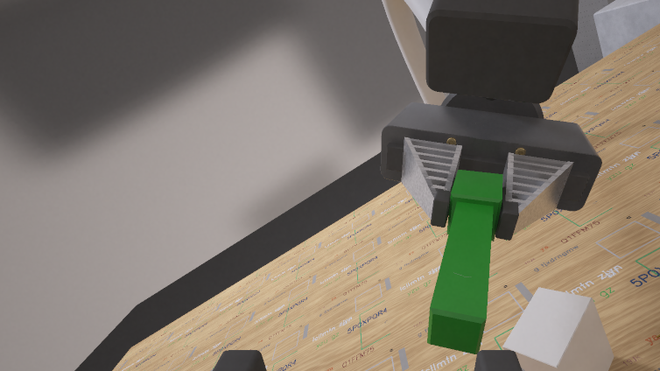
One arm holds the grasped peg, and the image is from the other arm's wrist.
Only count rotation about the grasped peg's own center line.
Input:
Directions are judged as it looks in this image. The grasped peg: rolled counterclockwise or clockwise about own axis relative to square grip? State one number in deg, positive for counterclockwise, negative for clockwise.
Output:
+3

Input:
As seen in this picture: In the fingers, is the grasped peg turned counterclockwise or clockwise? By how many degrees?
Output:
3 degrees counterclockwise

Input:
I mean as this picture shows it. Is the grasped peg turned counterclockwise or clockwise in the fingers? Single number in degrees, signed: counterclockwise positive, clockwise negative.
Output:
+3
